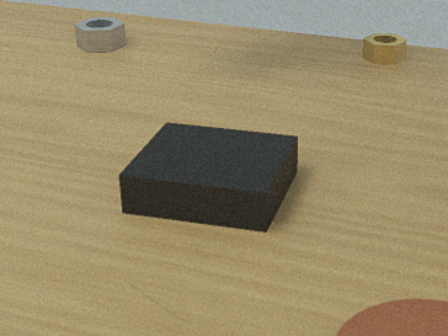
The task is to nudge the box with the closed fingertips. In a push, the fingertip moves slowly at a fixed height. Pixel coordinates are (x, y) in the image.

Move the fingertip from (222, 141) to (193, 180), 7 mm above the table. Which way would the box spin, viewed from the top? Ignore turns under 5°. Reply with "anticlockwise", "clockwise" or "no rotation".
anticlockwise
